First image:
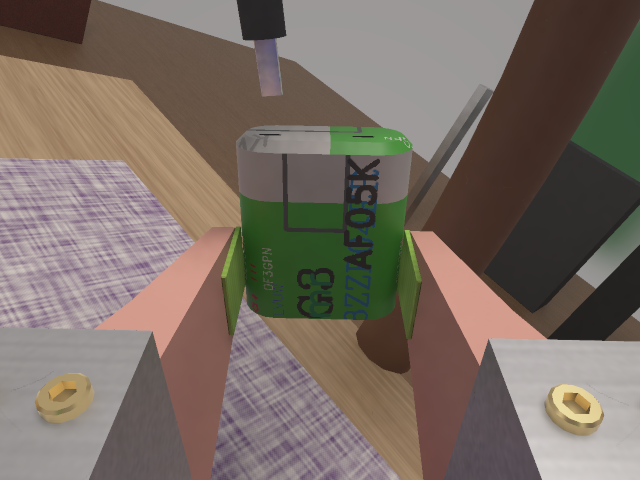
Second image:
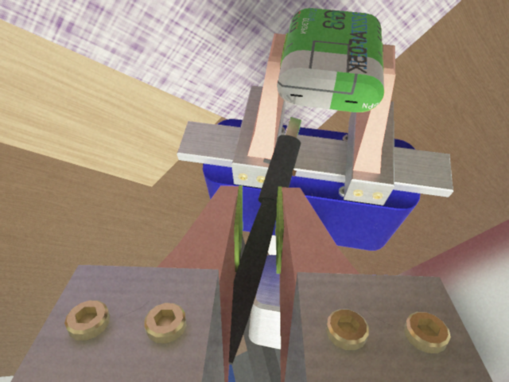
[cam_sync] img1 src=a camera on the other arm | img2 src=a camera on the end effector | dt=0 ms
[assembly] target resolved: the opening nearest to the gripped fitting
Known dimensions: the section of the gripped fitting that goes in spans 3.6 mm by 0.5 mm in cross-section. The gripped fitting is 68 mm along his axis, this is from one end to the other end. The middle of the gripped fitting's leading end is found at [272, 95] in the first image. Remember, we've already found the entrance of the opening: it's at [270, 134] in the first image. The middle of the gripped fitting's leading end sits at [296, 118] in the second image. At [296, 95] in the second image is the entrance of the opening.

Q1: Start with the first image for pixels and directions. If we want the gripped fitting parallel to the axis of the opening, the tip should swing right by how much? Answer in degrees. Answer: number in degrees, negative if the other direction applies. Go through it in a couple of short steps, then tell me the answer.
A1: Tip at [272, 95]
10 mm back along its center line: [263, 28]
If it were straight, that would be at [270, 27]
The difference has a component of 7.2 px left
At about 6.64 px/mm, that's 7.2 / 6.64 = 1.1 mm
Its rear end leans asin(1.1 / 10) = 6° that way, so its tip points right
=> -6
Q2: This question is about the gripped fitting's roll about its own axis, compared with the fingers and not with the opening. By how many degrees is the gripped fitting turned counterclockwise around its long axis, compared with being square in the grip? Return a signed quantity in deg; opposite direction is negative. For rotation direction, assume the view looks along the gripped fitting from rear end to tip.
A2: -5
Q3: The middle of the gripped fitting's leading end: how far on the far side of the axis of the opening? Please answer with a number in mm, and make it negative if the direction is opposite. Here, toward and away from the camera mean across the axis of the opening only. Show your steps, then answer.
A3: The first image: tip at [272, 95], opening at [270, 134]
The second image: tip at [296, 118], opening at [296, 95]
Let g be the gap along the axis, d the offset away from the first image's camera, and s the offset to the right in the first image
s ≈ 0.6 mm
In the first image it looks 6.2 mm out along the axis: 0.97 g + 0.26 d = 6.2
In the second image it looks 6.6 mm out along the axis: 0.63 g - 0.77 d - 0.12 s = 6.6
Solving: g = 7.1 mm, d = -2.8 mm
=> -2.8
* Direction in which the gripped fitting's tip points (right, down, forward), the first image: [0.09, 0.85, 0.52]
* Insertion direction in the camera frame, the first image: [-0.02, 0.89, 0.46]
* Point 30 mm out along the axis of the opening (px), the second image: [283, 171]
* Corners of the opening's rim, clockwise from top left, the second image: [290, 93], [303, 95], [302, 97], [290, 95]
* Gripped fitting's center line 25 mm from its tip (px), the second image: [275, 187]
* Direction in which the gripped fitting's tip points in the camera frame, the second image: [0.27, -0.81, 0.51]
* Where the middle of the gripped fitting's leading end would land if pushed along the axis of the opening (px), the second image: [298, 102]
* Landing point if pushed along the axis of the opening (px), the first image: [273, 139]
